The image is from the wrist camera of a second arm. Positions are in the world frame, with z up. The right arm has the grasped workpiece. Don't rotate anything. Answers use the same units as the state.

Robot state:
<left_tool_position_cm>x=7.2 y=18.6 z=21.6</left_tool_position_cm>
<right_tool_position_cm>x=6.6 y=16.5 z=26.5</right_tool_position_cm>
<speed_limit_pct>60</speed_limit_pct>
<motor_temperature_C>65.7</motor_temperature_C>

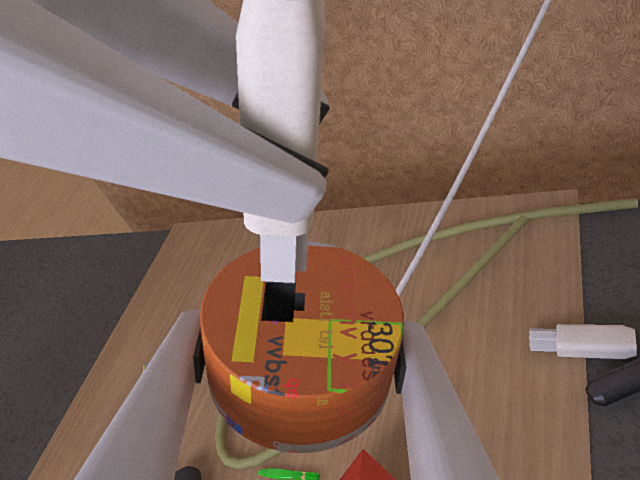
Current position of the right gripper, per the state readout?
x=6.6 y=16.5 z=26.5
